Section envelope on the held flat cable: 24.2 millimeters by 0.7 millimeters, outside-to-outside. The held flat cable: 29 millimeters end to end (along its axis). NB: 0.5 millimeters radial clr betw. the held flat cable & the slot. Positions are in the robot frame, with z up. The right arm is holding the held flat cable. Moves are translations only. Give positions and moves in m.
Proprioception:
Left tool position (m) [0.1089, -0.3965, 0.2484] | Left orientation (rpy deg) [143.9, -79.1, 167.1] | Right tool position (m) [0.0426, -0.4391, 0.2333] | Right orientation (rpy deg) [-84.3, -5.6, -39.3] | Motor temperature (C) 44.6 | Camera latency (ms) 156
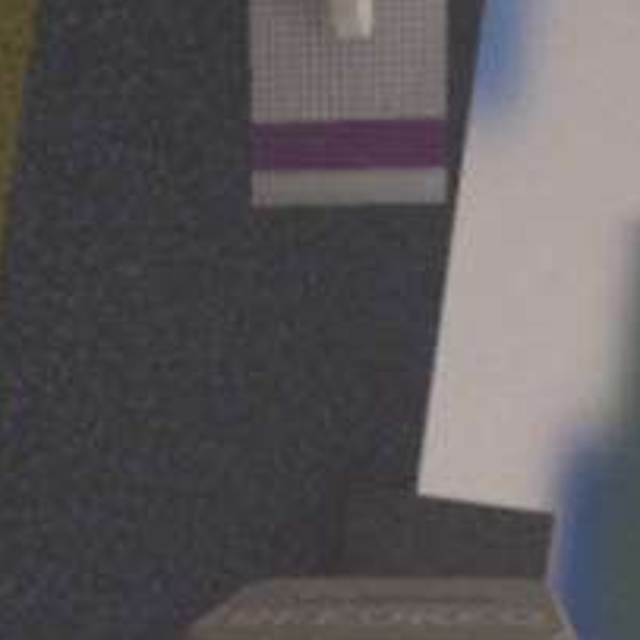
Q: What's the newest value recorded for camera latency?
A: 156 ms

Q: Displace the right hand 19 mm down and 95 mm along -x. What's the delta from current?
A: [-0.0950, 0.0000, -0.0190]
